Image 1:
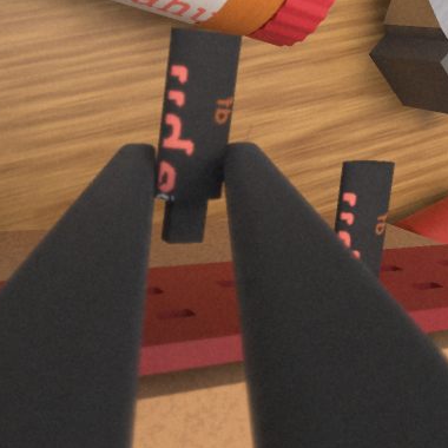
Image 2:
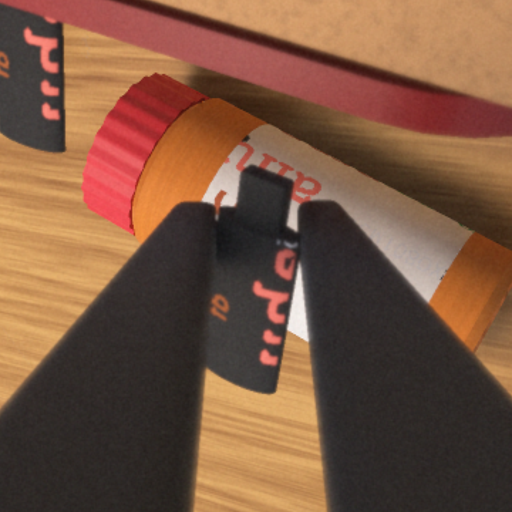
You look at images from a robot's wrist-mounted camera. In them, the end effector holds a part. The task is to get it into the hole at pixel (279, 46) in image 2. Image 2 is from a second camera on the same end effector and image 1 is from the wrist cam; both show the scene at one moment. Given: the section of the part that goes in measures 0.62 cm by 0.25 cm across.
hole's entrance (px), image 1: (173, 313)
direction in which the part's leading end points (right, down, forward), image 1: [-0.12, 0.98, 0.18]
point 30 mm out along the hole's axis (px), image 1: (190, 130)
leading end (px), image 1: (182, 241)
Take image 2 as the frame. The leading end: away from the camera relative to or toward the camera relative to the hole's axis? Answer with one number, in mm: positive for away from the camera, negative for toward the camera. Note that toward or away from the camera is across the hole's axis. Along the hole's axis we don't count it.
-5.9
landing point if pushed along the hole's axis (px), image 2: (279, 67)
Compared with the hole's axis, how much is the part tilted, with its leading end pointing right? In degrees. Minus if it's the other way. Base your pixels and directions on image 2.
+2
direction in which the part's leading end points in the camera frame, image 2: [0.12, -0.82, -0.56]
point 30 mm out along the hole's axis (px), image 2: (256, 259)
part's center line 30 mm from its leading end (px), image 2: (239, 366)
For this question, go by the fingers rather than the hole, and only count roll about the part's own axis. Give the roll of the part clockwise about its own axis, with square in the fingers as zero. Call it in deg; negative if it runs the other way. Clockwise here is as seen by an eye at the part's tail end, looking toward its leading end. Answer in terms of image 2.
-30
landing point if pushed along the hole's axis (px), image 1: (174, 327)
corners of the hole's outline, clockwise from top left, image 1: (149, 312), (187, 308), (197, 315), (159, 319)
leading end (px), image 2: (267, 175)
